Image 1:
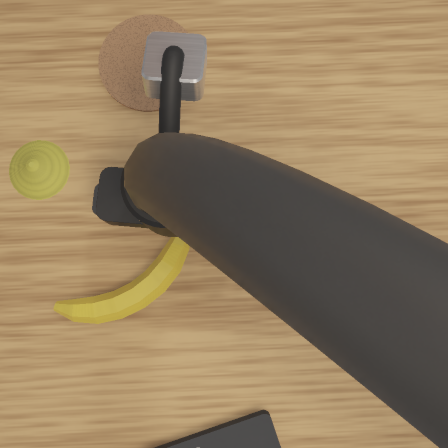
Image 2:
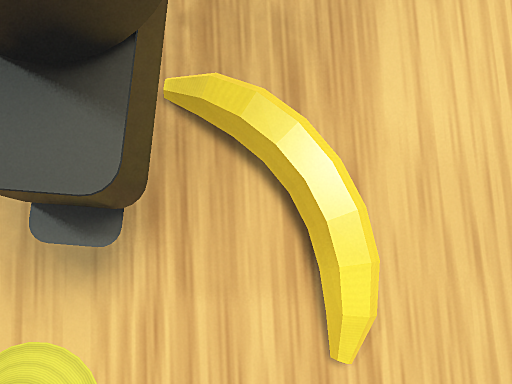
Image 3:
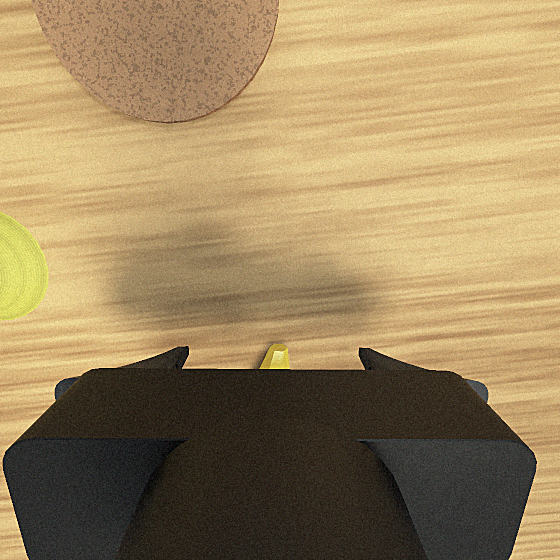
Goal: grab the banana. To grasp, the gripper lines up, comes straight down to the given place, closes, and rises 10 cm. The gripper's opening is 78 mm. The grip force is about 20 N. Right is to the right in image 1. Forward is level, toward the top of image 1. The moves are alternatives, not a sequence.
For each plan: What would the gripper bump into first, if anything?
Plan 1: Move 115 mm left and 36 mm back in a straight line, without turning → Nothing
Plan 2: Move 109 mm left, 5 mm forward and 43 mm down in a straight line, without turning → The table
